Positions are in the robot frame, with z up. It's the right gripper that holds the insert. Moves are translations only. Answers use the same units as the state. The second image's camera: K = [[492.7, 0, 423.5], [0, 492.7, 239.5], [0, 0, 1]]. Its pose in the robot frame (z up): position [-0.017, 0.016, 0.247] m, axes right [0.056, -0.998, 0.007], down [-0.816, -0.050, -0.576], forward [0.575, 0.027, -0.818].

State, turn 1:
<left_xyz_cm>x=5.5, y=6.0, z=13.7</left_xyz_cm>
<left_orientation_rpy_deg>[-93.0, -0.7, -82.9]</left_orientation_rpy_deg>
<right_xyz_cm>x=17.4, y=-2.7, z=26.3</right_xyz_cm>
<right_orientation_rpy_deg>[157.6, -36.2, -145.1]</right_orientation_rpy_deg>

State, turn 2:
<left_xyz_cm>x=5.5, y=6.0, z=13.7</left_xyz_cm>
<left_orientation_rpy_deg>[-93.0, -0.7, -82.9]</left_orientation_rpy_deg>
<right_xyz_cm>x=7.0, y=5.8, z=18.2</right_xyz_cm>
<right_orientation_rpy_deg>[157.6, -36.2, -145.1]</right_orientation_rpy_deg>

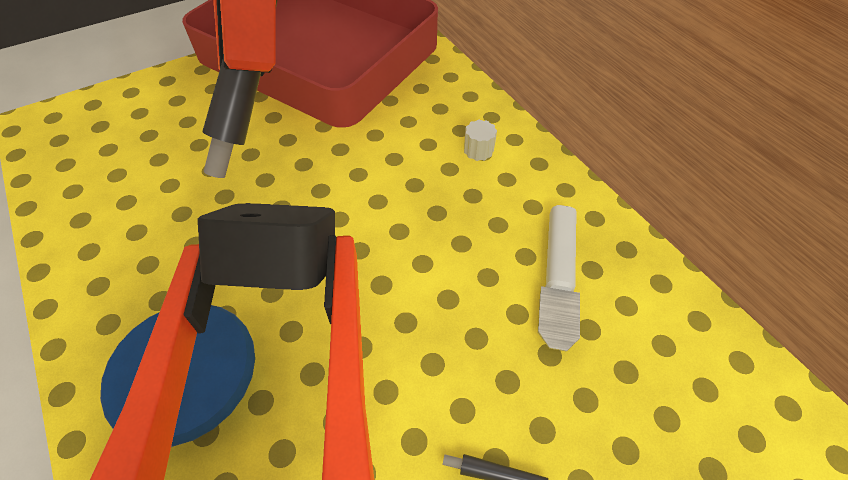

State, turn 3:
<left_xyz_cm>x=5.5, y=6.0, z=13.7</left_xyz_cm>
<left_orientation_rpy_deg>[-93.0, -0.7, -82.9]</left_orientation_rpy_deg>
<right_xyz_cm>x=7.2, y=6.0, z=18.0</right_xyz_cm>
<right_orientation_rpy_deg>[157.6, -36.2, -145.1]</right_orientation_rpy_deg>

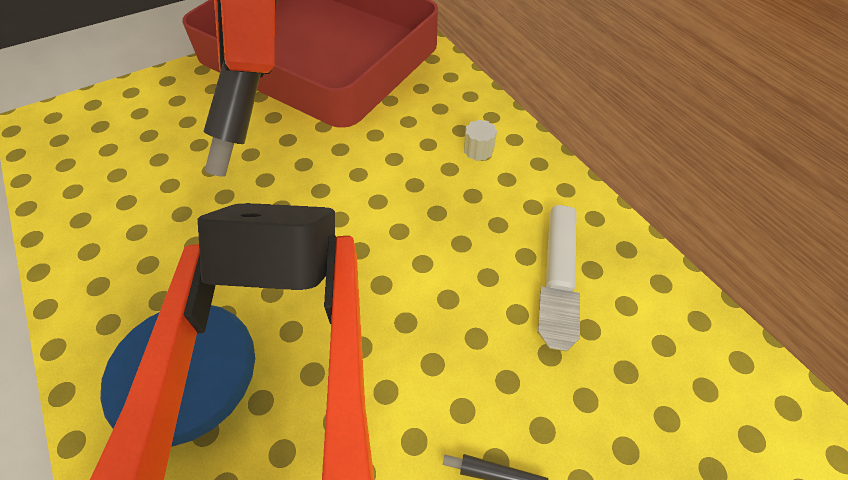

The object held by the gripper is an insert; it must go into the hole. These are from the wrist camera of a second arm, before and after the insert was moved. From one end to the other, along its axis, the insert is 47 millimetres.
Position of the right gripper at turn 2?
x=7.0, y=5.8, z=18.2
